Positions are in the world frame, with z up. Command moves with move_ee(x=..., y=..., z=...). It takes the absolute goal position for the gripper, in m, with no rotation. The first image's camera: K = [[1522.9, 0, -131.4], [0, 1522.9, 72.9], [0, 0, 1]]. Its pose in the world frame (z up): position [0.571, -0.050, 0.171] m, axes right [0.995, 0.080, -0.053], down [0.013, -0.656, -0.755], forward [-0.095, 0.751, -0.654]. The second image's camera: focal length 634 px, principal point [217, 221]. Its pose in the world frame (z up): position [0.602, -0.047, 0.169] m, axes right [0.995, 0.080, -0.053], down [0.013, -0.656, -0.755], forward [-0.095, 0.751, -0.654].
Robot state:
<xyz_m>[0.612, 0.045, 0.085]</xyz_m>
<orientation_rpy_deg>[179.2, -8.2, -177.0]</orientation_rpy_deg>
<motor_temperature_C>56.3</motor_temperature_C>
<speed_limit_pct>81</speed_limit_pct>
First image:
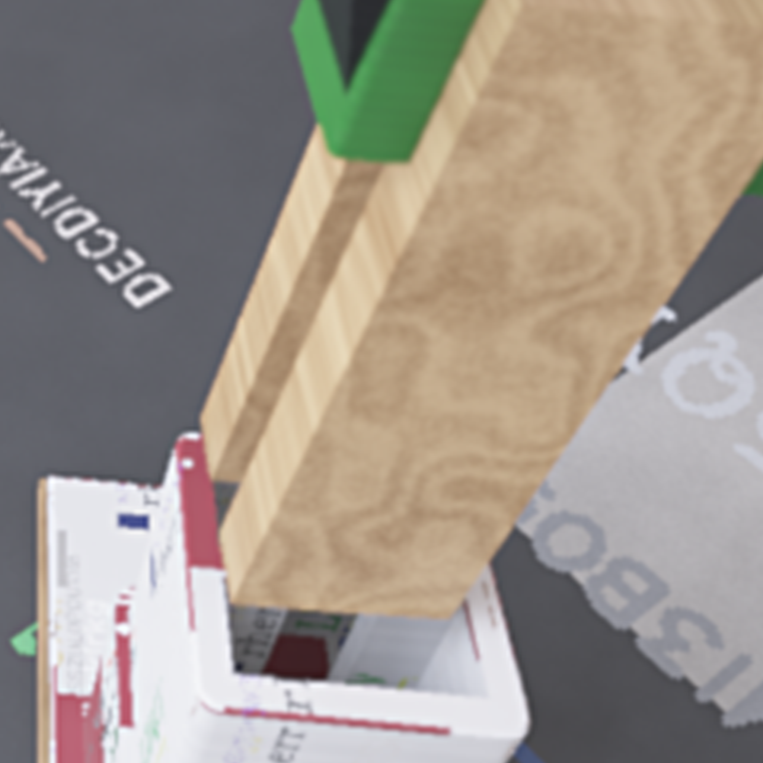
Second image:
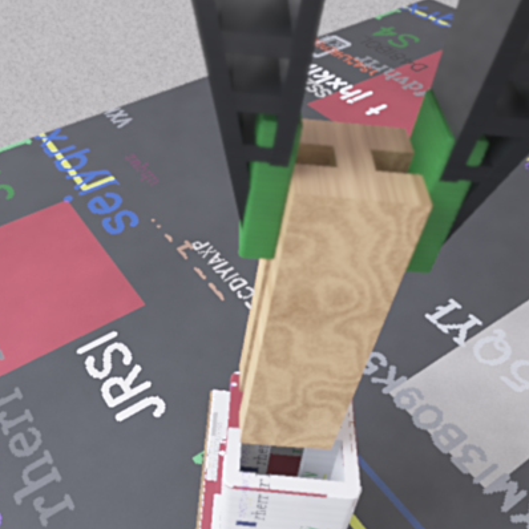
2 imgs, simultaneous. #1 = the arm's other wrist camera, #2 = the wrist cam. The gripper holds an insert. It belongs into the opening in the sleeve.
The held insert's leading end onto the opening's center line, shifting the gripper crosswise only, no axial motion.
move_ee(x=0.614, y=0.040, z=0.085)
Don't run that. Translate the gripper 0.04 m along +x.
move_ee(x=0.652, y=0.045, z=0.085)
